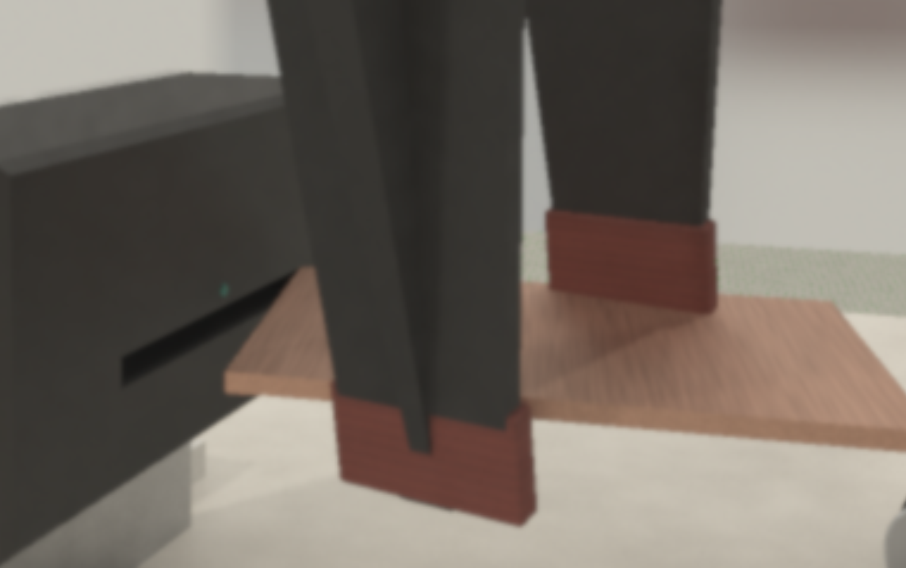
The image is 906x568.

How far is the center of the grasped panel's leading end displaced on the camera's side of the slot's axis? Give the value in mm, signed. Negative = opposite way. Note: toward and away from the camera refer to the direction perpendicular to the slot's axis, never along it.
9.3
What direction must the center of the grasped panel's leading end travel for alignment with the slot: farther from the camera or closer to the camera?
farther
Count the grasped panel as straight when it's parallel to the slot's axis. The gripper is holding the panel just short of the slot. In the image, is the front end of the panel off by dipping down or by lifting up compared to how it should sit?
down
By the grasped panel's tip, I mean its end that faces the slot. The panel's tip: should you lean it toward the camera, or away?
away
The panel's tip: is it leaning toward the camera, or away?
toward
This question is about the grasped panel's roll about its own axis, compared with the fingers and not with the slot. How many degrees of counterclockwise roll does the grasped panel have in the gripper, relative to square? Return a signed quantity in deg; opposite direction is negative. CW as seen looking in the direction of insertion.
-13
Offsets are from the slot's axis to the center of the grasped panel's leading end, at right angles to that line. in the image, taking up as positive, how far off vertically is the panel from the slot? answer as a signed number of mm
+0.8 mm
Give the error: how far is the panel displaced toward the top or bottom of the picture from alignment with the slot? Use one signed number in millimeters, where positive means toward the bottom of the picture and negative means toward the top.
-0.8 mm
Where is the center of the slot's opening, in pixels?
(222, 320)
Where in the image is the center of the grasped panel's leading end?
(267, 321)
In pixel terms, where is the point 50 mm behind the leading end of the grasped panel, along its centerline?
(596, 345)
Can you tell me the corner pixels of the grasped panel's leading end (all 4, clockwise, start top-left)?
(300, 266), (300, 282), (224, 392), (224, 371)
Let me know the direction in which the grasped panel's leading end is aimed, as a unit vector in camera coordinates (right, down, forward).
[-0.96, -0.04, 0.28]
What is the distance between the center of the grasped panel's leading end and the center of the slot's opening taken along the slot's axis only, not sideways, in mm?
12.0 mm
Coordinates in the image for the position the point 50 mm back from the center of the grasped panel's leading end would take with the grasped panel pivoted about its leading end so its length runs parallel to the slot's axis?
(589, 363)
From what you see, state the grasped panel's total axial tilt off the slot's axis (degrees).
14 deg
